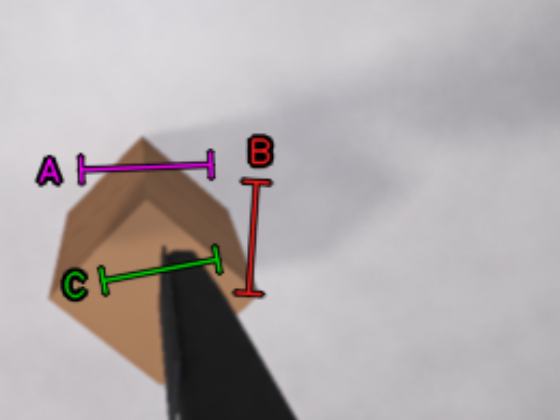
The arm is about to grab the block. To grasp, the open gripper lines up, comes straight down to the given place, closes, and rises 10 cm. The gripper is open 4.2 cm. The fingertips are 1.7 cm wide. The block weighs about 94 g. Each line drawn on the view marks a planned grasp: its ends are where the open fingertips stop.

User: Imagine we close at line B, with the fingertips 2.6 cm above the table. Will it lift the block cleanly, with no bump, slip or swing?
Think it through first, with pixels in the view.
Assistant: Open fingertips: (248, 293) and (256, 182)
Way in: clear.
The fingers overlap it by 2.7 cm from their tips.
They meet a corner or a slope.
That's too steep for friction to hold.
Answer: No
